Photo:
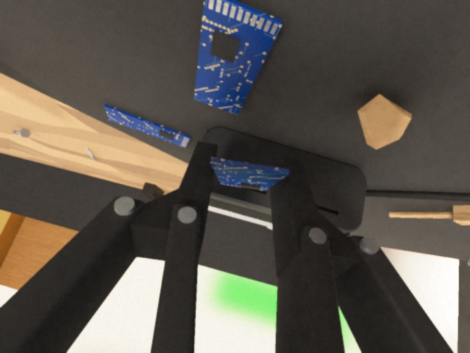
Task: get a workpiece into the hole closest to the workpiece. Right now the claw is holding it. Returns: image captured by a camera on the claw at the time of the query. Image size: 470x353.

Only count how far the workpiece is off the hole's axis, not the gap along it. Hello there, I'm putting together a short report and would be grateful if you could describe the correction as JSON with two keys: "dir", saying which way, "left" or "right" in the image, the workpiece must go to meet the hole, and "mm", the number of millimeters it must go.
{"dir": "right", "mm": 3}
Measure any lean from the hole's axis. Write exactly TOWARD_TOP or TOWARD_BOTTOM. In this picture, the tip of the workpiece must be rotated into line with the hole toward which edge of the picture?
TOWARD_BOTTOM
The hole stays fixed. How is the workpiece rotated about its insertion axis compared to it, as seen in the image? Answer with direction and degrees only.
counterclockwise 6 degrees
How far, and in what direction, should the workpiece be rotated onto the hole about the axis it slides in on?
6 degrees clockwise
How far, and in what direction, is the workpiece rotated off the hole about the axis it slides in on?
6 degrees counterclockwise
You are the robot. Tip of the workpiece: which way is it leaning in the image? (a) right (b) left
a
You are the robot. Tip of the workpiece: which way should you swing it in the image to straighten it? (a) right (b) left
b
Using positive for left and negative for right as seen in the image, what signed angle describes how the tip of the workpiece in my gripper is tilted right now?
-7°
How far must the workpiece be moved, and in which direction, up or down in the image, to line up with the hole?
1 mm up
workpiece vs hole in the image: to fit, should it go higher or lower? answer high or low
high
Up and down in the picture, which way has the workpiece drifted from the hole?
Down
